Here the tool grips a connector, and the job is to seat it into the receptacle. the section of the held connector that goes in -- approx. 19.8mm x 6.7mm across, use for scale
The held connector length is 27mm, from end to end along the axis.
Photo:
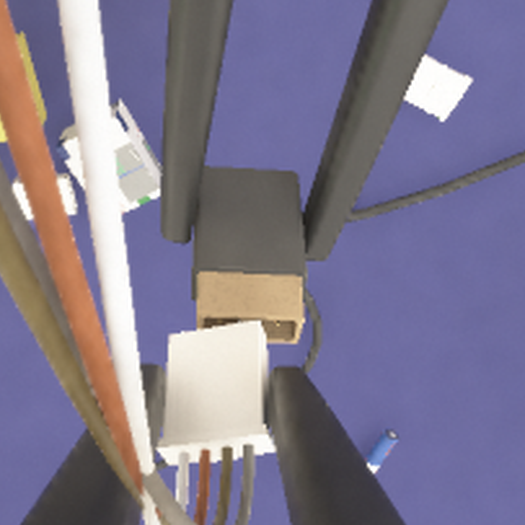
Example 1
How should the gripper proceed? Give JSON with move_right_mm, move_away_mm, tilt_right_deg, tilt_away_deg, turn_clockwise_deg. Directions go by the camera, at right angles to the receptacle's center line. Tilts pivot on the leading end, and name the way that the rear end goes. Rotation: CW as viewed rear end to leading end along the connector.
{"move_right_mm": 6.7, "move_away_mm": 0.8, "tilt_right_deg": 0, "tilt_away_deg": 0, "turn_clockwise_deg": 20}

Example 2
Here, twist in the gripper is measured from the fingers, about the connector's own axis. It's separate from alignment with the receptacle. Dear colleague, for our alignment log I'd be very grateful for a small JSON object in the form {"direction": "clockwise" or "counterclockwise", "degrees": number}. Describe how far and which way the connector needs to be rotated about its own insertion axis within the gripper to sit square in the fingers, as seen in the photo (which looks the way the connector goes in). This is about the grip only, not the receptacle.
{"direction": "clockwise", "degrees": 17}

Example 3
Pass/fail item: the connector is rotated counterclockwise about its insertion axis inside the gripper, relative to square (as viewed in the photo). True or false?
True
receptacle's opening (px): (249, 329)
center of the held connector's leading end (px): (217, 335)
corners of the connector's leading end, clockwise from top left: (168, 334), (259, 318), (267, 337), (178, 351)
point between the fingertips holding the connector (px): (217, 392)
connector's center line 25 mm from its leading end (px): (216, 442)
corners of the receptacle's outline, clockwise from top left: (202, 317), (298, 321), (293, 341), (201, 337)
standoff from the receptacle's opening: 2.3 mm
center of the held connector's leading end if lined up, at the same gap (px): (249, 337)
